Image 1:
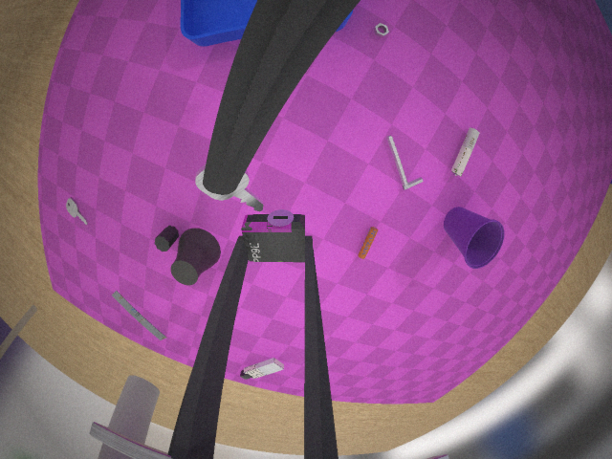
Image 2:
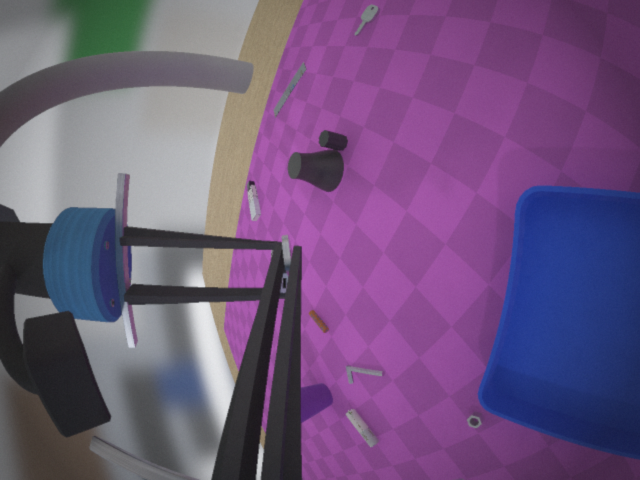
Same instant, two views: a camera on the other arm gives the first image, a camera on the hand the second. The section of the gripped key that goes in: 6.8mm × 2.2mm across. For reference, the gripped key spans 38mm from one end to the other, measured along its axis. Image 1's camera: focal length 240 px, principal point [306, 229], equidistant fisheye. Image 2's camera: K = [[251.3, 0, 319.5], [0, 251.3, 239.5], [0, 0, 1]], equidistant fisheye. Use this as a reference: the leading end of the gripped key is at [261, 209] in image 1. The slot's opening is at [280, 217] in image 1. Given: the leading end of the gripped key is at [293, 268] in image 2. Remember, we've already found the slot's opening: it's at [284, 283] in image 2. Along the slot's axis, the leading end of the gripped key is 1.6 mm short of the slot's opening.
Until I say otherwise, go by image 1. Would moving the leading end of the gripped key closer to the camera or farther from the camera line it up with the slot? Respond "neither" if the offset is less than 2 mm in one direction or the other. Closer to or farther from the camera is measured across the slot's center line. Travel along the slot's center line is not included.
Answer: closer
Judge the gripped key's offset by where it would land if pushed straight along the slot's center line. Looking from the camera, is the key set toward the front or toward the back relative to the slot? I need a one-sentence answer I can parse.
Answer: It is set toward the back.
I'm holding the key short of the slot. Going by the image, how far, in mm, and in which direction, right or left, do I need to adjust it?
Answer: 9.0 mm, right
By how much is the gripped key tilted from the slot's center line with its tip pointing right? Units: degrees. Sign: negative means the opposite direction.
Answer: +30.7
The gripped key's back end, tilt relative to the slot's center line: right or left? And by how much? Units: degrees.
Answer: left, 30.7°
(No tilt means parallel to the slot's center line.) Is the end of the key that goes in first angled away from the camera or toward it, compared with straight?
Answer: away
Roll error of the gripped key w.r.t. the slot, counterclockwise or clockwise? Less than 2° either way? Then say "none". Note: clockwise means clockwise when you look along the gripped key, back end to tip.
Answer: counterclockwise
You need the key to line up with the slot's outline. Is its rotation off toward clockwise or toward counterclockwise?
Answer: It's off toward counterclockwise.
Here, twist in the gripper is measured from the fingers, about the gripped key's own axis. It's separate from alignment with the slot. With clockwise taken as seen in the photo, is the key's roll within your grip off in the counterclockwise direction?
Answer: Yes
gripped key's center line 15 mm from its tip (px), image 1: [241, 194]
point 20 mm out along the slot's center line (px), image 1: [277, 181]
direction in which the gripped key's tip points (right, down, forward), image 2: [0.00, 0.34, 0.94]
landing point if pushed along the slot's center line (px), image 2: [293, 268]
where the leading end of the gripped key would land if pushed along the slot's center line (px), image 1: [261, 211]
